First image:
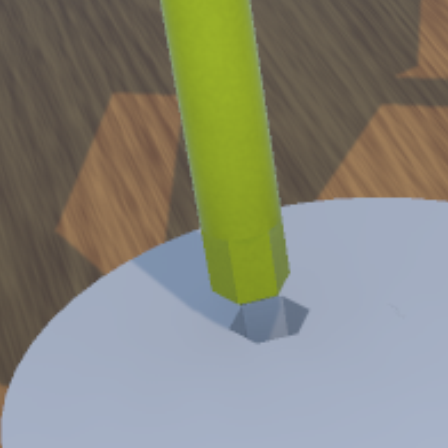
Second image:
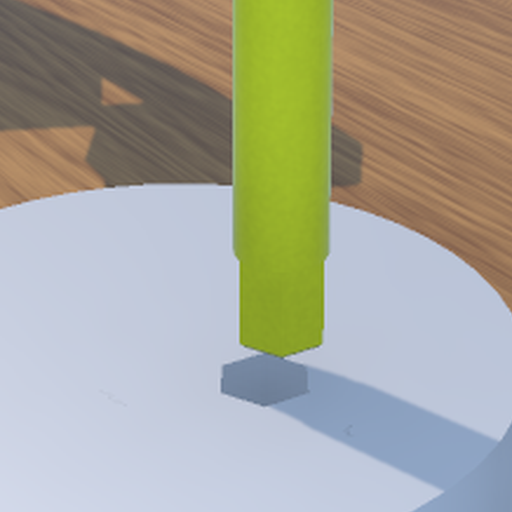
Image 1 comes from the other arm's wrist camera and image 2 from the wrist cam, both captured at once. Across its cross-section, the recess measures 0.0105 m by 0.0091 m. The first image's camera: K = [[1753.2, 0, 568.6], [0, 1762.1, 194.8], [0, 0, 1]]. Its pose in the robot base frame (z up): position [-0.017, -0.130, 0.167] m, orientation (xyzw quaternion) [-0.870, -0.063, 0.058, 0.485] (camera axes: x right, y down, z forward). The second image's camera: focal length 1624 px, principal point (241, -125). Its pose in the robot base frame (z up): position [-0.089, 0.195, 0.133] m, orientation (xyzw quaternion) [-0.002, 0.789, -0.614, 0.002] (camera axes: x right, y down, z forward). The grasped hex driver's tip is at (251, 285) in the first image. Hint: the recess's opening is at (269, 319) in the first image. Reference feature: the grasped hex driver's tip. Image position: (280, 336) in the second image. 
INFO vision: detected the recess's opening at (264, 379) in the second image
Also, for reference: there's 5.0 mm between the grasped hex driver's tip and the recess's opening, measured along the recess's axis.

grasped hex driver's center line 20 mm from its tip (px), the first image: (229, 146)
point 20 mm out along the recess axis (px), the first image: (248, 183)
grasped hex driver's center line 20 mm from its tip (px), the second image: (281, 158)
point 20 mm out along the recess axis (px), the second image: (265, 204)
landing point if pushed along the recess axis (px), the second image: (280, 379)
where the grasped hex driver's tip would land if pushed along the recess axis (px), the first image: (257, 318)
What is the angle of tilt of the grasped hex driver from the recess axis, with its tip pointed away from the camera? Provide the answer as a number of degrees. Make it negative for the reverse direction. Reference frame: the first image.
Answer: 0
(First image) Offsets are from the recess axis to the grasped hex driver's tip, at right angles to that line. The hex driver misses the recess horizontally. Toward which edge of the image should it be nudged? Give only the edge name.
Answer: right
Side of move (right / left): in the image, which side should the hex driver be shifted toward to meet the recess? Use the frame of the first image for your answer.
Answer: Right
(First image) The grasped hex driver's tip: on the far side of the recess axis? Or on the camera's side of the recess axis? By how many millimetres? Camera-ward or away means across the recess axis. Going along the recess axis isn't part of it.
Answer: 1 mm to the far side
